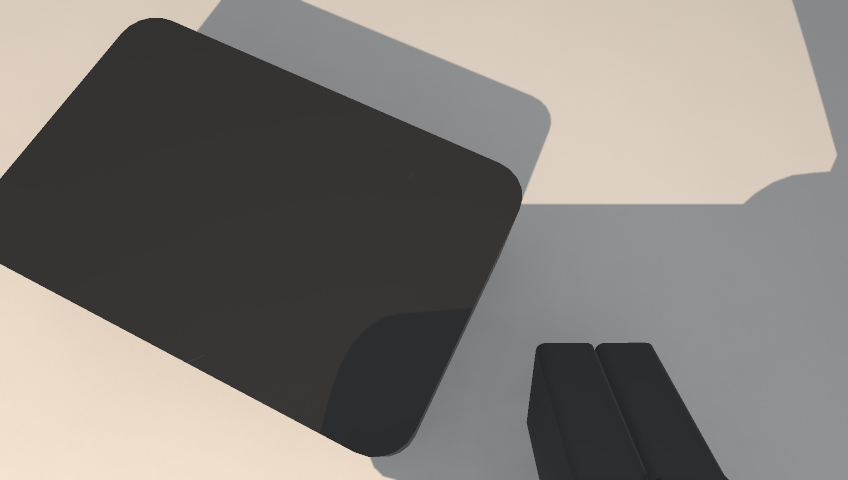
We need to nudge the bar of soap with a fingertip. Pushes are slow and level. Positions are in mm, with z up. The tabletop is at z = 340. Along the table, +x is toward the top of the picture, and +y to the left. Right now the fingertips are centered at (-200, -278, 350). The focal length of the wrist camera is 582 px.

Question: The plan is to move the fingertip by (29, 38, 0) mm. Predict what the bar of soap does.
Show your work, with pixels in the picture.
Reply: The push goes from (586, 385) to (377, 233).
In the picture, it goes mostly left.
The center of mass is at (267, 232). Projected to the push's height, it's at (269, 236).
The push's line passes above the center of mass.
Pushing left, above the center of mass, turns it counterclockwise.
Answer: It slides, and turns counterclockwise by about 15° (seen from above).

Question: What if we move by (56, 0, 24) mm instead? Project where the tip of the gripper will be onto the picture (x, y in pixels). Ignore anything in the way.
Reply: (592, 40)

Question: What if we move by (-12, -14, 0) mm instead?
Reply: (674, 459)
